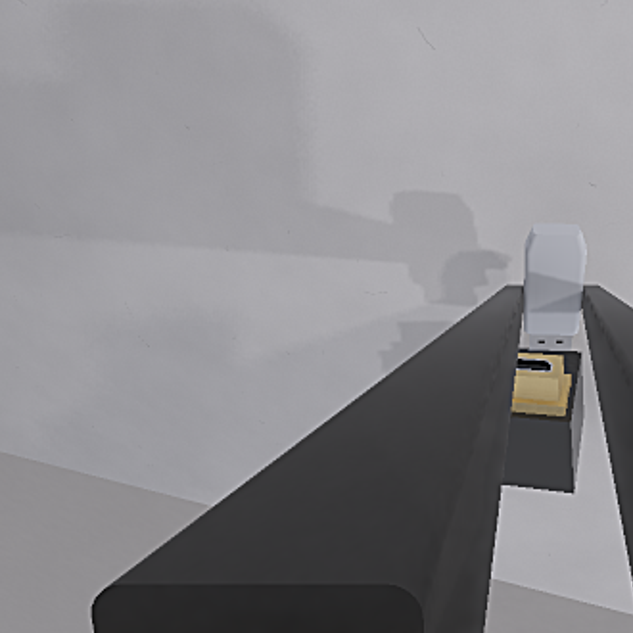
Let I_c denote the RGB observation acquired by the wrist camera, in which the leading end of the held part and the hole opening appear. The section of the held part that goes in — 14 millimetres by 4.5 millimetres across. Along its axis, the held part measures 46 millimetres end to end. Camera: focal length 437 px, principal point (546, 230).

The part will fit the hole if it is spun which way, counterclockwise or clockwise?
clockwise
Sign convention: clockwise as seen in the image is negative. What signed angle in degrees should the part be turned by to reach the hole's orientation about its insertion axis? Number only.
-10
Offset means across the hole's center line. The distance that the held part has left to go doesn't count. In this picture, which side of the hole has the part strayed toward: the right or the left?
It has strayed toward the right.
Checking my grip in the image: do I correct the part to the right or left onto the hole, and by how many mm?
Left, 7.1 mm
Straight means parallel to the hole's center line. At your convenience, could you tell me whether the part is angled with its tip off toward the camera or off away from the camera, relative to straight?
Away
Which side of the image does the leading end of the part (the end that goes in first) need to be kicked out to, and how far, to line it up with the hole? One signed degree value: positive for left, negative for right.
-5°
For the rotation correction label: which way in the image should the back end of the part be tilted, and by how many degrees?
Left, 5°
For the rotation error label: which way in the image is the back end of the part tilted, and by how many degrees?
Right, 5°
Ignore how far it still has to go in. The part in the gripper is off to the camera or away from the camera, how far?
To the camera, 2.6 mm.
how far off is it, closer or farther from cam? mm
closer, 2.6 mm
